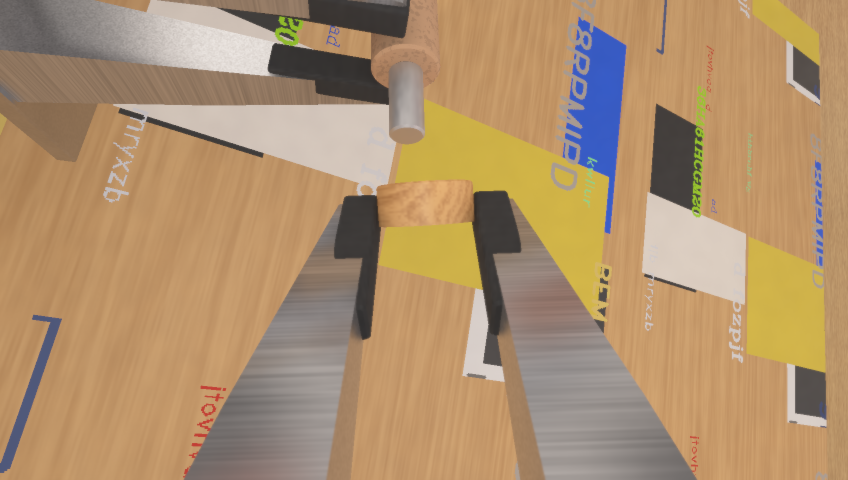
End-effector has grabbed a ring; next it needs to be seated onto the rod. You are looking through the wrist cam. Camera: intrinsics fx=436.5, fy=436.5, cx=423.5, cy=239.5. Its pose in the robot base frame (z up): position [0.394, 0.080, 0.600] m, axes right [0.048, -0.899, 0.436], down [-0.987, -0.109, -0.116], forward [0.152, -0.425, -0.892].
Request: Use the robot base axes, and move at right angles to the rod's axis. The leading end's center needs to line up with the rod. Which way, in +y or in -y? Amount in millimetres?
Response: 1.9 mm +y
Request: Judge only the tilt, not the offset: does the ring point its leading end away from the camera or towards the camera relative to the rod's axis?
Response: towards
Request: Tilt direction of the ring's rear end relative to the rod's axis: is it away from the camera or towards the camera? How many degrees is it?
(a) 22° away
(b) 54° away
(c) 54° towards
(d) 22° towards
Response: a
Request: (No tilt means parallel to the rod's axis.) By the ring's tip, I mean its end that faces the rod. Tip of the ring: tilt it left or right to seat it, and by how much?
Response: Right by 2°
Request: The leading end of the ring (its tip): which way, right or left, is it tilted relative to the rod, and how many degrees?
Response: Left, 2°
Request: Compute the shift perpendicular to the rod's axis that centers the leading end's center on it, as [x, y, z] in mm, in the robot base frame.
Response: [-0.6, 1.9, -3.5]
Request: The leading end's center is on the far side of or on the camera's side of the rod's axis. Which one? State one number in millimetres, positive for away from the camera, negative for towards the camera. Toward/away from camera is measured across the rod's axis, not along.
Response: -2.4
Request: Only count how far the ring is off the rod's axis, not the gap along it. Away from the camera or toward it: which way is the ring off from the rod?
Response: toward
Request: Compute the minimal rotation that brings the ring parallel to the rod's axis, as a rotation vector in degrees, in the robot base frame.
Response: [-2, 19, -11]
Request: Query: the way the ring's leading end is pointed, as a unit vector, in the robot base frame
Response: [0.97, 0.19, 0.15]
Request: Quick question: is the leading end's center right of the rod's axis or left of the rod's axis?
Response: right
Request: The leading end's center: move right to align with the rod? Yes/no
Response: no
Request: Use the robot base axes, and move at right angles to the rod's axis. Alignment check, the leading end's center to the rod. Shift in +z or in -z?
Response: -z
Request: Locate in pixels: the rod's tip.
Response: (407, 136)
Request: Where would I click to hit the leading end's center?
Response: (424, 183)
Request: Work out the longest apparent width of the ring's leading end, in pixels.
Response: 96
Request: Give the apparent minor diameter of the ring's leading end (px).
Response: 6
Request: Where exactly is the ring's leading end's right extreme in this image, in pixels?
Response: (472, 181)
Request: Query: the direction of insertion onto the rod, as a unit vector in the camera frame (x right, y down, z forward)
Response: [-0.03, -0.95, 0.31]
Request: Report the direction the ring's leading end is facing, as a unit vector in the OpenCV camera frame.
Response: [-0.06, -1.00, -0.07]
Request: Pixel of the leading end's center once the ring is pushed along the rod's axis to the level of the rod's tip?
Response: (422, 129)
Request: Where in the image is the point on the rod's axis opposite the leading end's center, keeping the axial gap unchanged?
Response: (408, 189)
